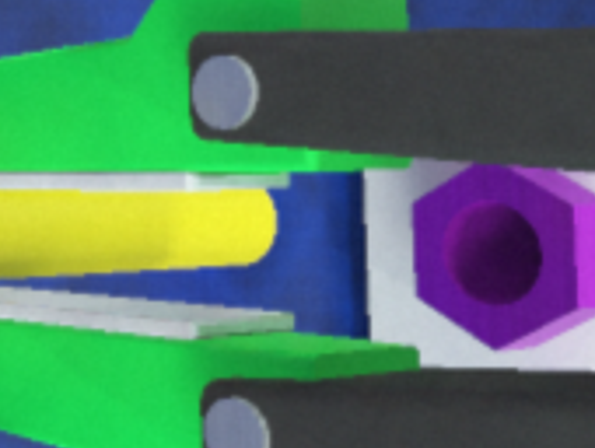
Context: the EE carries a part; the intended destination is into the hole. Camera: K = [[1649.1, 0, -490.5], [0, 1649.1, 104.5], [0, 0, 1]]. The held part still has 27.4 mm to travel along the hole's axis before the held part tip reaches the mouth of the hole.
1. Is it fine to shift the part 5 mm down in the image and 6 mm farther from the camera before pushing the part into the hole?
No. That move goes the wrong way. Move the part 5 mm down in the image and 6 mm closer to the camera. Then guide it straight in.
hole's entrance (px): (490, 253)
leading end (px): (238, 219)
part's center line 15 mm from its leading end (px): (121, 225)
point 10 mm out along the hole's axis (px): (422, 257)
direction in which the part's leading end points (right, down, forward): [0.91, 0.00, 0.42]
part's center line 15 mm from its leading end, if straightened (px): (121, 225)
